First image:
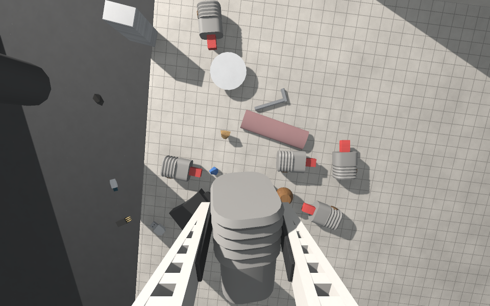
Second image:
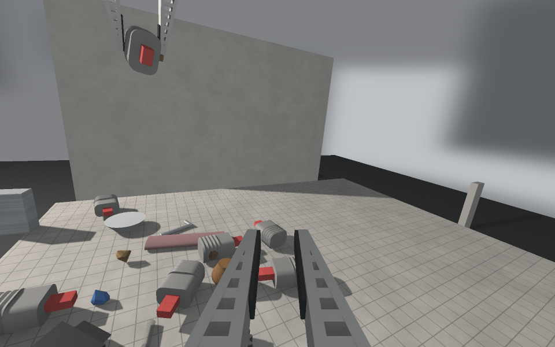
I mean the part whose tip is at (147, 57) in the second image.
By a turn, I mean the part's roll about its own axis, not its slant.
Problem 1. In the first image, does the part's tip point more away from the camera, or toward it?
Away
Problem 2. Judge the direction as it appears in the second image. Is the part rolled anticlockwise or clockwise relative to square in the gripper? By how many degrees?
9° clockwise
